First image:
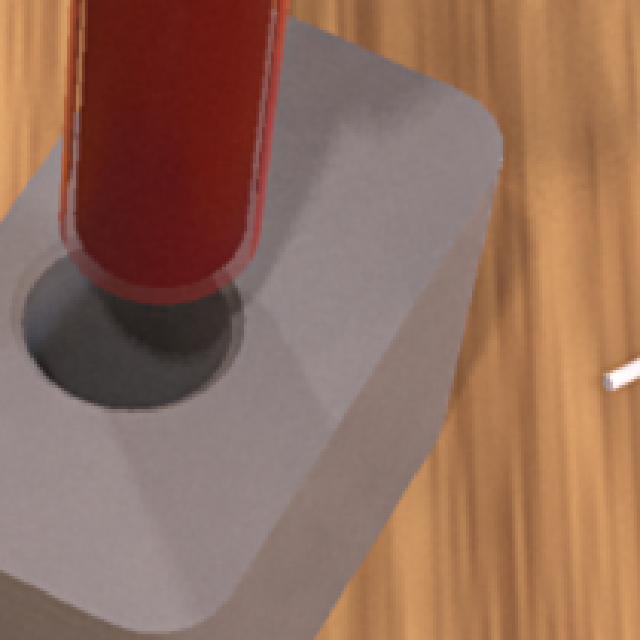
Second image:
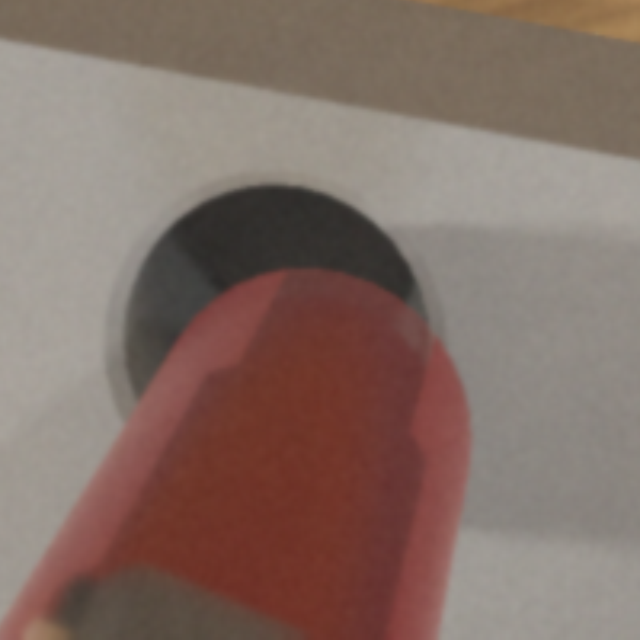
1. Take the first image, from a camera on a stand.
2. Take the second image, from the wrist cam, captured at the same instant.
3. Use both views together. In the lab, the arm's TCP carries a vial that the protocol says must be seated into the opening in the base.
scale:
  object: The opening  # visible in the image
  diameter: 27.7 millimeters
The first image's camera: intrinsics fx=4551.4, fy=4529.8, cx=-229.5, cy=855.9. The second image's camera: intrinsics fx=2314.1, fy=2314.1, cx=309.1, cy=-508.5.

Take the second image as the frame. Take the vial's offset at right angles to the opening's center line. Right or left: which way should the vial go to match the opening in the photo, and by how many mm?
Left, 5 mm
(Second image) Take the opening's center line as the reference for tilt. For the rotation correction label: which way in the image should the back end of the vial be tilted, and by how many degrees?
Right, 3.8°
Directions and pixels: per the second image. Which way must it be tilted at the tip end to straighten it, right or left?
left
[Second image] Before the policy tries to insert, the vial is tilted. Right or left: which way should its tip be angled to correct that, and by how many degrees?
Left, 3.8 degrees
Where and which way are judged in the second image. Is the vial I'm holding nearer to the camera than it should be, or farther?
It's farther than it should be.
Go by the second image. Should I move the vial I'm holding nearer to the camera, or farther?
I should move it nearer.
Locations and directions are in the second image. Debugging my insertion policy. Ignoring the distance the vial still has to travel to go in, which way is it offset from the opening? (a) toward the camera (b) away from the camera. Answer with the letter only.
b
